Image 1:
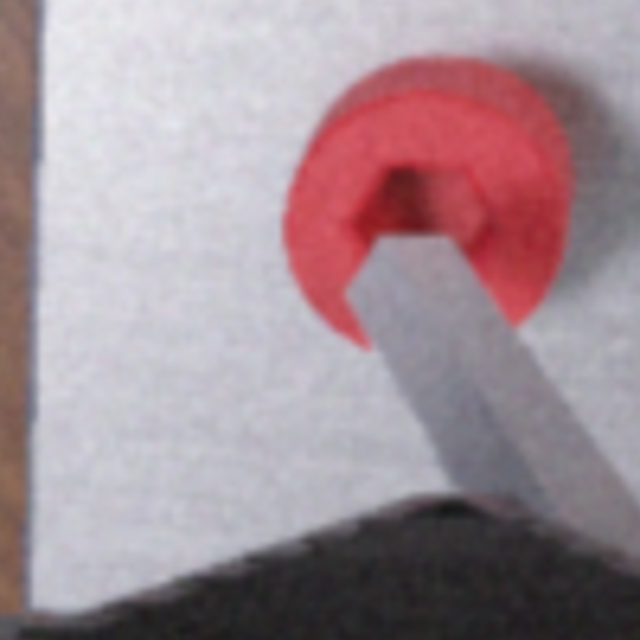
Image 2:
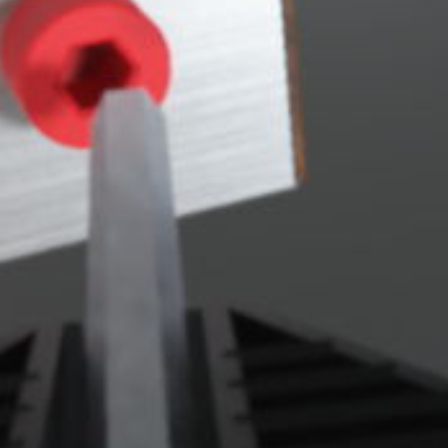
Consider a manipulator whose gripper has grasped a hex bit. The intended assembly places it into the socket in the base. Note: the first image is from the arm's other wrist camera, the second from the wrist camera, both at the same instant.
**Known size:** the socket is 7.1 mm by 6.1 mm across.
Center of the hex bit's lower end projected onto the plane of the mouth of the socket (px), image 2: (96, 77)

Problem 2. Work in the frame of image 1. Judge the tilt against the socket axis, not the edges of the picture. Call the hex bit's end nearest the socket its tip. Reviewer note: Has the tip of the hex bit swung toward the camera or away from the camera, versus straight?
The tip has swung 3.0° away from the camera.

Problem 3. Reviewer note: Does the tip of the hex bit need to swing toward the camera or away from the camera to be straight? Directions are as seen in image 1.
The tip needs to swing 3.0° toward the camera.
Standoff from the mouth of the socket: 9.8 mm
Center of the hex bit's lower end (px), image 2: (127, 117)

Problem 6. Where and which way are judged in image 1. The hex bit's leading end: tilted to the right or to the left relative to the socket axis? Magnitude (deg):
15.4 degrees left

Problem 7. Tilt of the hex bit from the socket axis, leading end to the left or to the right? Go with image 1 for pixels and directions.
Left
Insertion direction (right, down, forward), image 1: [0.26, -0.41, 0.87]
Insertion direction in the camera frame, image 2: [-0.34, -0.29, 0.89]
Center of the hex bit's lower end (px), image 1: (408, 290)
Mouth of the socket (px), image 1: (422, 230)
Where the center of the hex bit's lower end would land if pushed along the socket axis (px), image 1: (424, 231)
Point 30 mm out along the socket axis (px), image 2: (211, 222)
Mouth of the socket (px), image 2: (97, 77)
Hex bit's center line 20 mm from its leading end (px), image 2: (132, 236)
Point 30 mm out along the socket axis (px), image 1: (365, 436)
